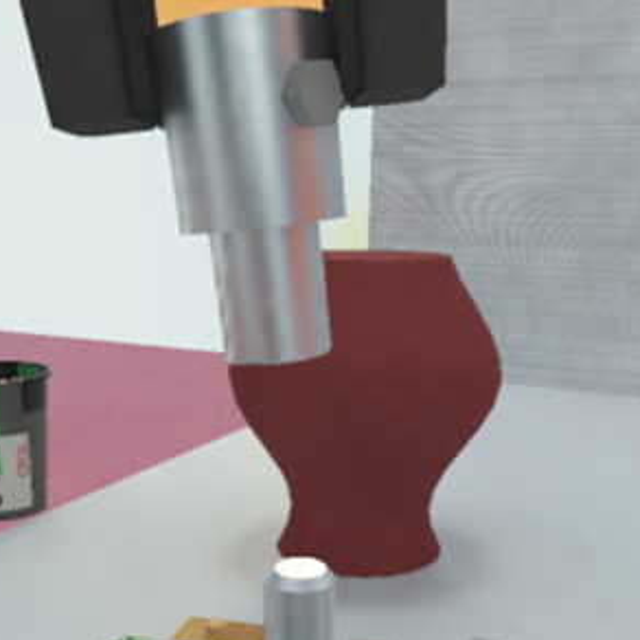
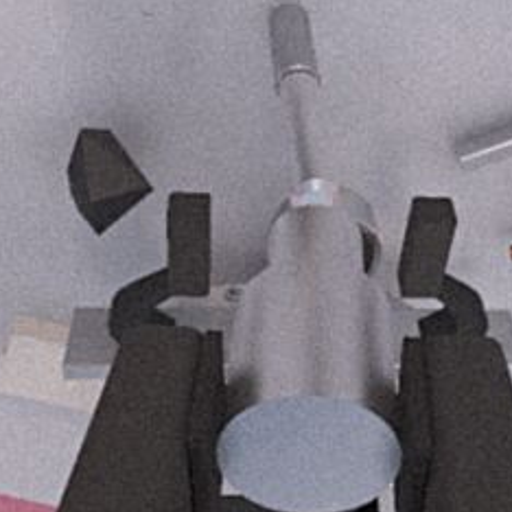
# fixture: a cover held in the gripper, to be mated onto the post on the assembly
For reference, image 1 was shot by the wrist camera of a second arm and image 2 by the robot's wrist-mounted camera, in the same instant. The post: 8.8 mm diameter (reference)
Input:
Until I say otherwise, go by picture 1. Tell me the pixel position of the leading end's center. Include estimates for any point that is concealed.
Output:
x=278, y=355

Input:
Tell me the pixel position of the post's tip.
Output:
x=300, y=567

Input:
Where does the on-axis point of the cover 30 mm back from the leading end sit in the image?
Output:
x=247, y=86

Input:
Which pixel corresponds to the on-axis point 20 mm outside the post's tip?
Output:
x=301, y=404

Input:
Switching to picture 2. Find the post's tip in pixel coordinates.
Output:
x=316, y=203

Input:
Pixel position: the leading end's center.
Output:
x=315, y=239

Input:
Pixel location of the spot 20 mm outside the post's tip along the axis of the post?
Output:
x=328, y=284

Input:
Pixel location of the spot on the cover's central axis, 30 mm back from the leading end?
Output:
x=310, y=413

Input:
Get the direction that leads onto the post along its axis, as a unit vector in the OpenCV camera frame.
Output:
[-0.09, -0.52, 0.85]

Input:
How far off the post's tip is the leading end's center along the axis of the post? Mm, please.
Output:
23.5 mm

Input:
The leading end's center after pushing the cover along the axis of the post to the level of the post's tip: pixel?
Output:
x=302, y=146

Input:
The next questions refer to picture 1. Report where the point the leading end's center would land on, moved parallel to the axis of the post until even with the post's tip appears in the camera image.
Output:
x=278, y=532

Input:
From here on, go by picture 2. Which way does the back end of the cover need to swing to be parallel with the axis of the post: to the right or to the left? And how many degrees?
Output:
right, 6 degrees

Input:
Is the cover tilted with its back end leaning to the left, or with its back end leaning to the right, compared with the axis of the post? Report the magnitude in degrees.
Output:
left, 6 degrees

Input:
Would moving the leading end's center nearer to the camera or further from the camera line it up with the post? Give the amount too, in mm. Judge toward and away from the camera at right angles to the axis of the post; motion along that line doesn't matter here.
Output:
further, 12.4 mm

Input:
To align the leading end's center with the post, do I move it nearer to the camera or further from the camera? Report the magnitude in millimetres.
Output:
further, 12.4 mm

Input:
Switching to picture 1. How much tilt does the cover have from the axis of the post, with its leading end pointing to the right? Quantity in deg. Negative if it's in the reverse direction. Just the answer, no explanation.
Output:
7

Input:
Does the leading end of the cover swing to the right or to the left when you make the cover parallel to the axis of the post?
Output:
left
